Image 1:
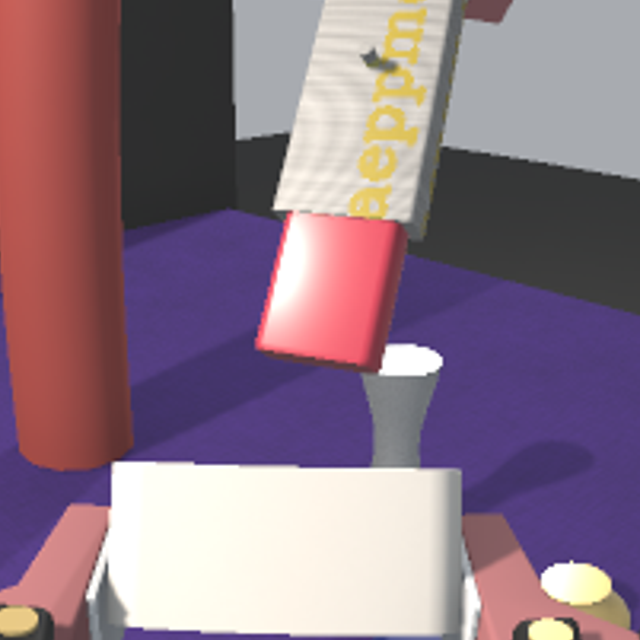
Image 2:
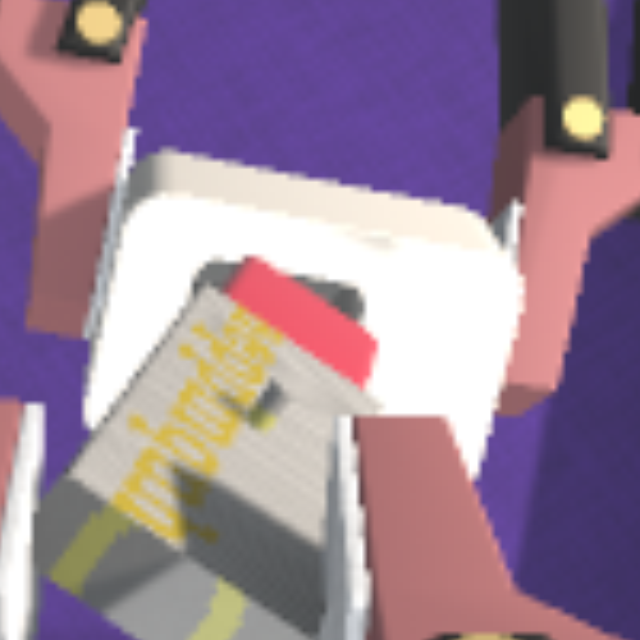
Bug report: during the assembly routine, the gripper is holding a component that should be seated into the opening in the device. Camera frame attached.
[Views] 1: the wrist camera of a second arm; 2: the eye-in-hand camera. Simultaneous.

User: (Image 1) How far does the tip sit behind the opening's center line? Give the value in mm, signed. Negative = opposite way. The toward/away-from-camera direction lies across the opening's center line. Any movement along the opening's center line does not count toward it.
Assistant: -3.4

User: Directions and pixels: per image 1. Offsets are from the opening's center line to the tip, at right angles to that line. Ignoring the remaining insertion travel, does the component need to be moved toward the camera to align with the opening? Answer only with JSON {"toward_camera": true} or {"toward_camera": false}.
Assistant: {"toward_camera": false}

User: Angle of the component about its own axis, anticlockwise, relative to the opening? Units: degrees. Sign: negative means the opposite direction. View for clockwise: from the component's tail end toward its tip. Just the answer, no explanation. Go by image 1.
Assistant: -21

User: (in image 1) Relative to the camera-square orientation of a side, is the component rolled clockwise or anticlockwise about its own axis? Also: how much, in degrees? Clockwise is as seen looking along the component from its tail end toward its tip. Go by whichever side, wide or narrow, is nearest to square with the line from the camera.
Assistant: 22° clockwise

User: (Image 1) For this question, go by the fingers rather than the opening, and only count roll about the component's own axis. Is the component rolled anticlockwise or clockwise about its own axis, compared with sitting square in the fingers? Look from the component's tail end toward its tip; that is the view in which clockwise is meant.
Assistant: clockwise

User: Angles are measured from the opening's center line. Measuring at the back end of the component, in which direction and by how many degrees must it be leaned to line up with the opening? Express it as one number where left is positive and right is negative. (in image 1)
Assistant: +12°

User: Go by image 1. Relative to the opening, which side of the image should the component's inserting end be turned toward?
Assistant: Right

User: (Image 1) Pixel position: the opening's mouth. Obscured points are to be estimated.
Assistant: [318, 472]

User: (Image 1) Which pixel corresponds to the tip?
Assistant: [316, 361]

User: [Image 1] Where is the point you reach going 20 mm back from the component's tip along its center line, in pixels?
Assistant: [351, 207]

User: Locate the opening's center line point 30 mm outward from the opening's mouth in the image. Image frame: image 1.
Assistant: [323, 234]

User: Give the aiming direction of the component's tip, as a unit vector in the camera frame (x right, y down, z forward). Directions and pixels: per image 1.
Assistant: [-0.23, 0.94, -0.26]

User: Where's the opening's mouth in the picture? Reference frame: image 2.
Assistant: [276, 309]

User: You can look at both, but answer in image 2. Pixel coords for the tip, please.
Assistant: [299, 318]

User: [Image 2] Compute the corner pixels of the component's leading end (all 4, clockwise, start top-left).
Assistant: [251, 250], [380, 339], [347, 384], [219, 296]

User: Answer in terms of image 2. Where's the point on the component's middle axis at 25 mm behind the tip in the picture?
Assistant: [260, 399]

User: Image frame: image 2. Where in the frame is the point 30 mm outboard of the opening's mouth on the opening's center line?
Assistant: [297, 416]

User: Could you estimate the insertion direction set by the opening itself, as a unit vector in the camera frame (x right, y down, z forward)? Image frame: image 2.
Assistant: [0.01, -0.08, 1.00]

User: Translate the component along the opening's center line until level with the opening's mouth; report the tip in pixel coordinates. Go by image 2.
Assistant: [290, 278]

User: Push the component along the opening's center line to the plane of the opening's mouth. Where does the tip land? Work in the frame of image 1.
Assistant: [314, 470]
